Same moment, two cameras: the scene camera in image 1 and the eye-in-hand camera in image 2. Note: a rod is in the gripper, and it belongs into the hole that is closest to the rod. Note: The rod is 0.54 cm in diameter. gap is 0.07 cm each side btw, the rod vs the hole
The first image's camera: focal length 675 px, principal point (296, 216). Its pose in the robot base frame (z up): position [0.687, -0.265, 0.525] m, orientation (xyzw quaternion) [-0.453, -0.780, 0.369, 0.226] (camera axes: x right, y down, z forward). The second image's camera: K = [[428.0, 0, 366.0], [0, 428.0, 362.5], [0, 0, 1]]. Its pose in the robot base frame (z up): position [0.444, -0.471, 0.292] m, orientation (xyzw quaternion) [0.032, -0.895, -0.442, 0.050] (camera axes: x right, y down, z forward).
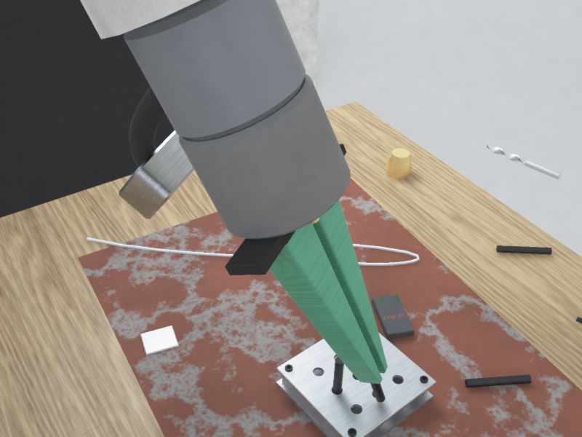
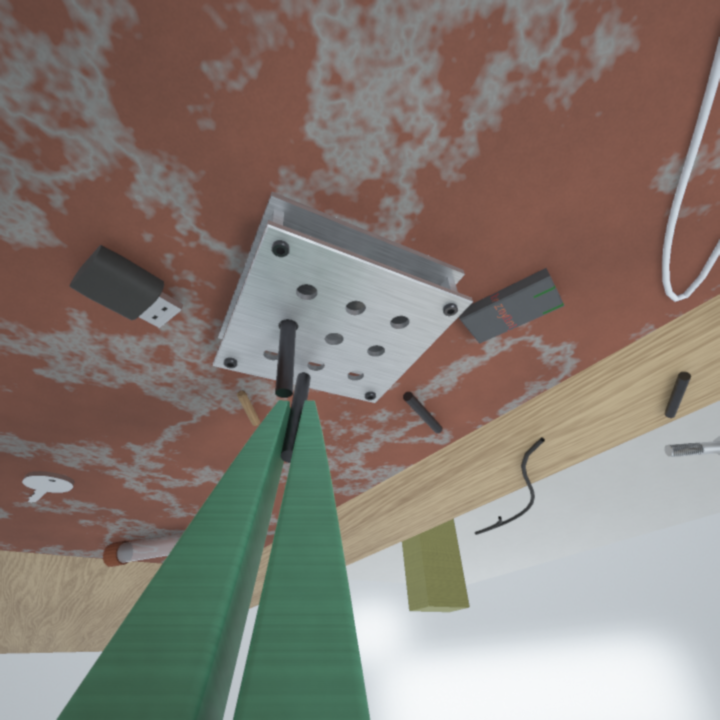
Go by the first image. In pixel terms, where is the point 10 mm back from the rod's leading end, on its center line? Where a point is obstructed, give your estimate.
(376, 387)

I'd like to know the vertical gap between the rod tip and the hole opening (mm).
3.2

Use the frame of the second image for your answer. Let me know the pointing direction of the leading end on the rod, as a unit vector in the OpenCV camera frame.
[-0.01, -0.55, 0.83]

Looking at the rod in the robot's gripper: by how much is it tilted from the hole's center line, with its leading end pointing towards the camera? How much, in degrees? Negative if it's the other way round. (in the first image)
1.1

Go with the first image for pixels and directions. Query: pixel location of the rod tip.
(380, 398)

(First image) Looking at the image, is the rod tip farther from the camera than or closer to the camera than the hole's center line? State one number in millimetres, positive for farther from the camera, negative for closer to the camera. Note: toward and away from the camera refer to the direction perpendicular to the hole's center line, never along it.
-5.4

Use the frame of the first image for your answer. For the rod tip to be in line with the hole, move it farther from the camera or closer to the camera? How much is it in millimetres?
5.4 mm farther

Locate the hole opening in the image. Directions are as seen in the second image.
(315, 365)

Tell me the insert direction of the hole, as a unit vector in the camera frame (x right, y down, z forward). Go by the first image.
[-0.02, 0.78, 0.63]

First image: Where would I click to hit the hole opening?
(377, 393)

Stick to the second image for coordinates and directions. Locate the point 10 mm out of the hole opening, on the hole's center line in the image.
(315, 387)

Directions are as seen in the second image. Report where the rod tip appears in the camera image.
(303, 377)

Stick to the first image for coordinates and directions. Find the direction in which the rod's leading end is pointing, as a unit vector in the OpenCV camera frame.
[0.30, 0.80, 0.52]

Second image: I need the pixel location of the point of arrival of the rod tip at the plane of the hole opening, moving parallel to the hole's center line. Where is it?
(304, 371)

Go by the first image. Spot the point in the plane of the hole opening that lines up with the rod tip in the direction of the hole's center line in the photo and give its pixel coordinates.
(380, 402)

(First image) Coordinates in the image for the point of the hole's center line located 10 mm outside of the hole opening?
(379, 383)

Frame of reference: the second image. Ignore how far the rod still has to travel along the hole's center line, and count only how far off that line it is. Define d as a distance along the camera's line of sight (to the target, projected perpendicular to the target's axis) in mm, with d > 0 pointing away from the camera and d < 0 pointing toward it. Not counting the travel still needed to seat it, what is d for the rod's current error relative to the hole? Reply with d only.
3.8

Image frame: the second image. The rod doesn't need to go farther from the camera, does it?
No, it doesn't.

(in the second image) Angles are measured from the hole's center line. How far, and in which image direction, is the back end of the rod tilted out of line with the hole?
4.7° to the left

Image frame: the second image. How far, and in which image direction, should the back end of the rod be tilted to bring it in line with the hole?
4.7° to the right

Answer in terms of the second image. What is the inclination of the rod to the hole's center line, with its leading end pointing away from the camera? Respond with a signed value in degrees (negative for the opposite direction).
18.8

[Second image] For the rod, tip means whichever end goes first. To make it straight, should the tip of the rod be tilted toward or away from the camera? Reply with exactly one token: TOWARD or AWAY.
TOWARD
